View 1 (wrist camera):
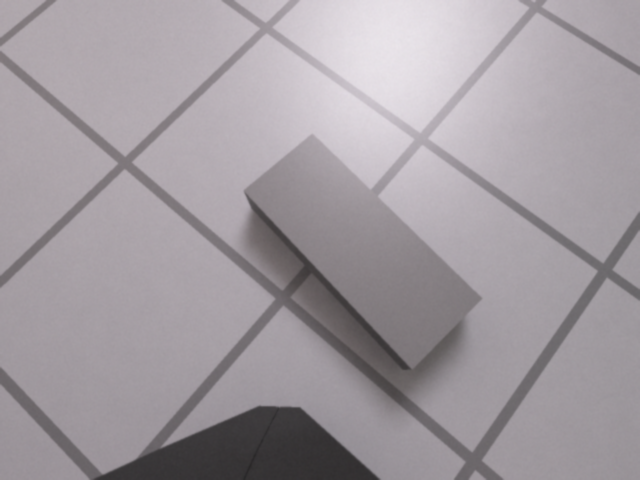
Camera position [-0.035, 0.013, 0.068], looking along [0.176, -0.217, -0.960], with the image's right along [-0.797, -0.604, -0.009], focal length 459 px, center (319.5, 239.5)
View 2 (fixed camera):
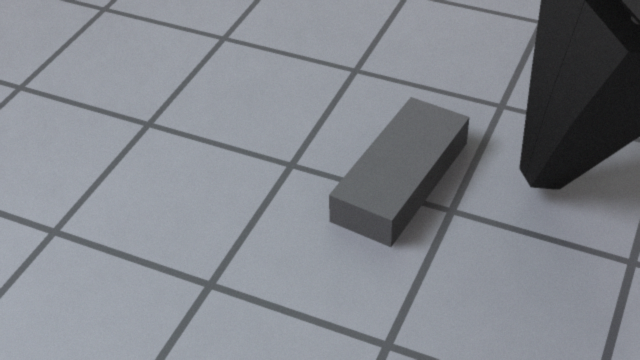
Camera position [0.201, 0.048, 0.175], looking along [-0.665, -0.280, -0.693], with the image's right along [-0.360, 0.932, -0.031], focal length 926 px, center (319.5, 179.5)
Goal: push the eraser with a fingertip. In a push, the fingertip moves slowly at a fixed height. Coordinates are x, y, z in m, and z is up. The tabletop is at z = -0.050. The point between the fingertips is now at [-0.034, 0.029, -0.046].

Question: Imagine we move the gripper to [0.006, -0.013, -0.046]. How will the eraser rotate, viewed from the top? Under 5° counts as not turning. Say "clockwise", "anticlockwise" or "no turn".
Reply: clockwise
